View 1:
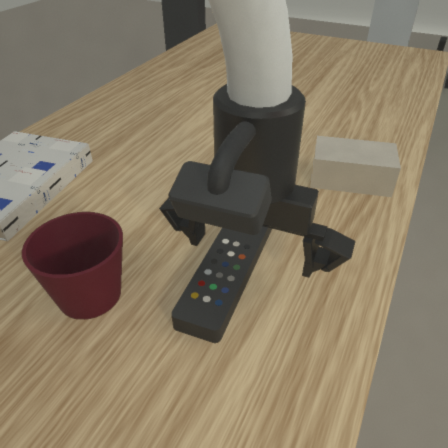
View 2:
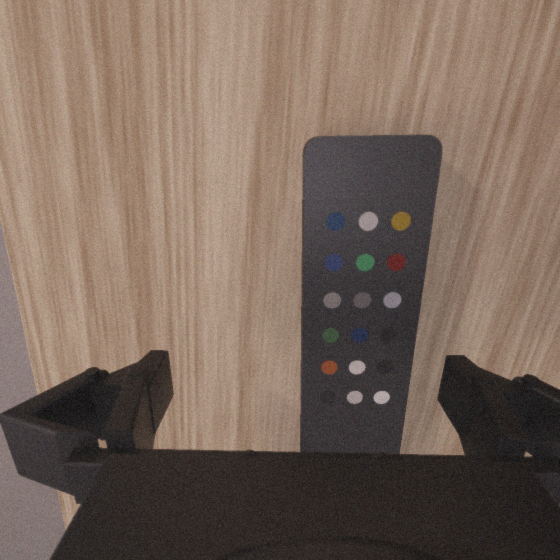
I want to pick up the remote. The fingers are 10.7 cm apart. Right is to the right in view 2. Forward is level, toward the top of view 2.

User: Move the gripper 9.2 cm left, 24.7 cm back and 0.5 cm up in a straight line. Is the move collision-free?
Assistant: No.
